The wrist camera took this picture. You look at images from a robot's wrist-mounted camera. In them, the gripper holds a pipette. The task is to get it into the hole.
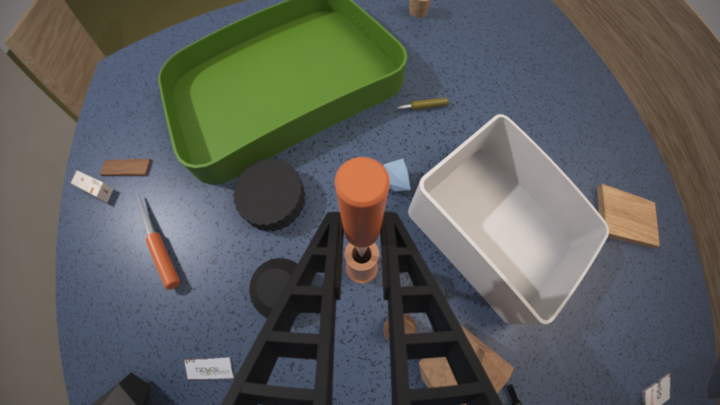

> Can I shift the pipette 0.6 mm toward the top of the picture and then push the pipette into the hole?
Yes. It's already straight, so go ahead.
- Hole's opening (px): [361, 253]
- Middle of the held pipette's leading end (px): [361, 254]
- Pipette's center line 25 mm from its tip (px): [361, 245]
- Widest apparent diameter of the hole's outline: 20 px
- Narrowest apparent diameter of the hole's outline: 20 px
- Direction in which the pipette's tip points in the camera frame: [0.00, 0.35, 0.94]
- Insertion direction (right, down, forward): [0.00, 0.35, 0.94]
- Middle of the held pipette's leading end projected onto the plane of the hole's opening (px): [361, 254]
